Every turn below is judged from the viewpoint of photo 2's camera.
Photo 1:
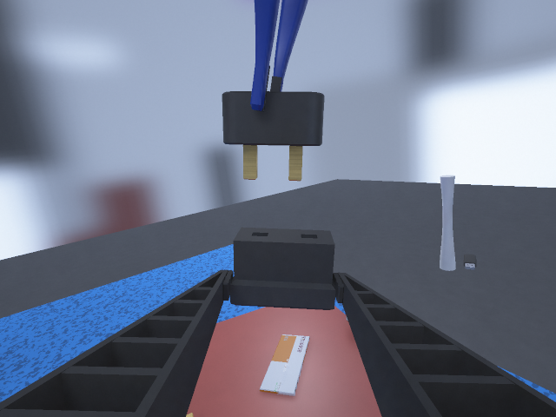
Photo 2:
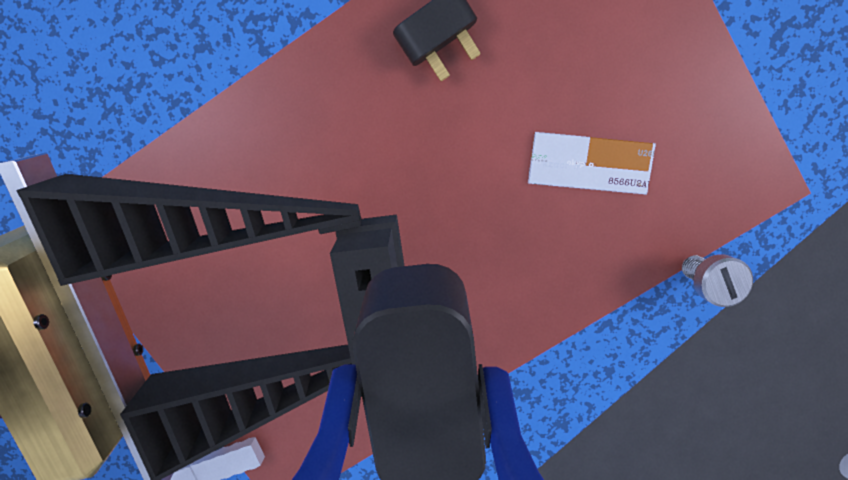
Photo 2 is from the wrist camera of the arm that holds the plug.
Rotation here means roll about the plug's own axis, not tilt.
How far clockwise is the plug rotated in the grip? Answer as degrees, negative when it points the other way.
-8
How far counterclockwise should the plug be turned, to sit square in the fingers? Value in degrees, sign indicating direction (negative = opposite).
-8
